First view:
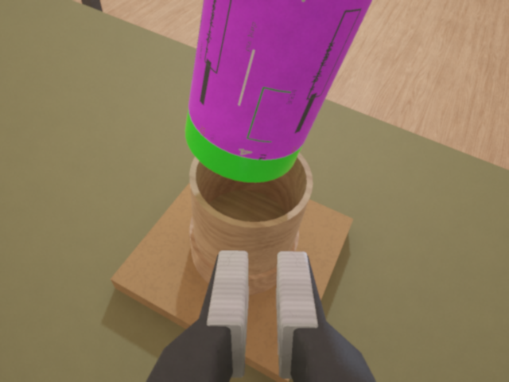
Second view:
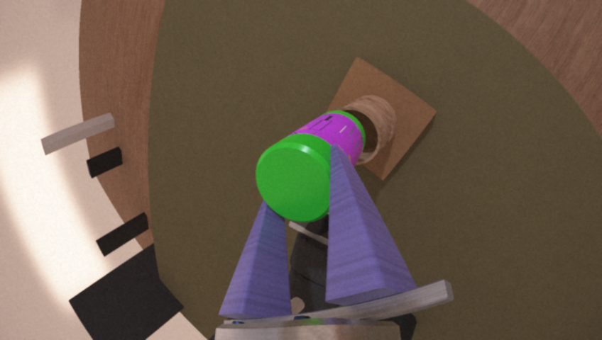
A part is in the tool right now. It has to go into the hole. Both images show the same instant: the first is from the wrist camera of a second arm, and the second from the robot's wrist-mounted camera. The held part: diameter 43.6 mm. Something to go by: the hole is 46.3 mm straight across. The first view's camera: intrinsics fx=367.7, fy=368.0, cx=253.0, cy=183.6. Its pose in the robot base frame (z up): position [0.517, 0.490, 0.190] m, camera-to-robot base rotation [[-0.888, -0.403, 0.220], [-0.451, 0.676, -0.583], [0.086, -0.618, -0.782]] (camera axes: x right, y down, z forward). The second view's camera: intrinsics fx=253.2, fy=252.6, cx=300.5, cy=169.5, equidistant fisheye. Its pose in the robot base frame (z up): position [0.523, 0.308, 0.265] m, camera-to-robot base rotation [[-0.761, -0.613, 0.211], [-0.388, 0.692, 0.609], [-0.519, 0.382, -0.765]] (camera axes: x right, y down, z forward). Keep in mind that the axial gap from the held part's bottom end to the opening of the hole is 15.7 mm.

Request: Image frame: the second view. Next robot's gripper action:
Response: Tilt the part's rear end 9.1 degrees left and 2.2 degrees down in the image, pivoting on its leading end. Shift the part 5.3 mm right and 3.0 mm down in the image. Then guide it straight in.
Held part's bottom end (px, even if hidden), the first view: [241, 142]
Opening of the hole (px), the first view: [251, 174]
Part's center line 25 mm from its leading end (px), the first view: [257, 88]
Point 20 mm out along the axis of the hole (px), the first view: [256, 140]
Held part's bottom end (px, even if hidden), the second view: [338, 137]
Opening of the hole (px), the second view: [351, 136]
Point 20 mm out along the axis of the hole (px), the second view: [342, 143]
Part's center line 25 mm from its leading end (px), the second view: [330, 146]
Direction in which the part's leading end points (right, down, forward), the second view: [0.38, -0.38, 0.85]
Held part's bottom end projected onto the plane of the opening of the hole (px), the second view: [346, 132]
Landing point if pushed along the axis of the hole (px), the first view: [239, 168]
